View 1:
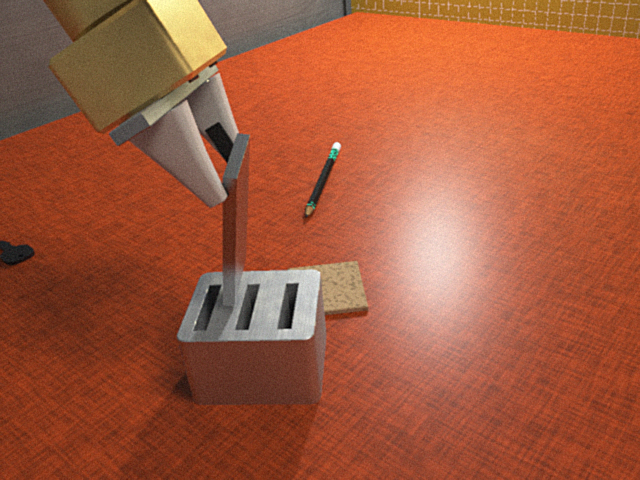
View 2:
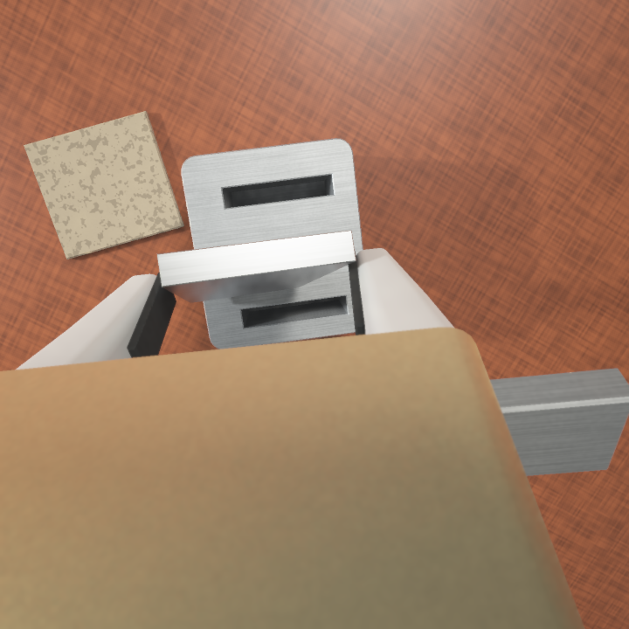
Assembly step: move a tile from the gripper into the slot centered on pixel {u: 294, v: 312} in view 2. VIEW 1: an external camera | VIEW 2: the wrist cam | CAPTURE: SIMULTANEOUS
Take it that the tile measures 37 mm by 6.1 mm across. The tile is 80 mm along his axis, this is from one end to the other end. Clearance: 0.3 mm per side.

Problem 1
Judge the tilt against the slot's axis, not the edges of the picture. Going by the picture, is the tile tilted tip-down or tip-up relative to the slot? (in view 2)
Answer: tip-down
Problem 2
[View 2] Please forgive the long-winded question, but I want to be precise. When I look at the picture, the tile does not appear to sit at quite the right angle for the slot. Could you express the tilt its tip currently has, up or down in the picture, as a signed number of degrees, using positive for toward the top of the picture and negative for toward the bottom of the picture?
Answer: -12°
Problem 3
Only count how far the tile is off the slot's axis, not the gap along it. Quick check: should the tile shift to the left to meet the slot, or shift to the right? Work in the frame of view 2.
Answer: It should shift to the right.
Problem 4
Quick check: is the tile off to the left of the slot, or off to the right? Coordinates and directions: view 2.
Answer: It's off to the left.
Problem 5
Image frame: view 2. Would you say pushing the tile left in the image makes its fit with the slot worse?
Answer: Yes
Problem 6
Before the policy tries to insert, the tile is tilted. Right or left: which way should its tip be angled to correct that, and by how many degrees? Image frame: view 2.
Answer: Right, 7 degrees
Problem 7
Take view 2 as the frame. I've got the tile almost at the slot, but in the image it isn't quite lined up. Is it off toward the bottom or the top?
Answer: top
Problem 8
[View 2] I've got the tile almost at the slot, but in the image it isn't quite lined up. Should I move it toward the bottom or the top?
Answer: bottom
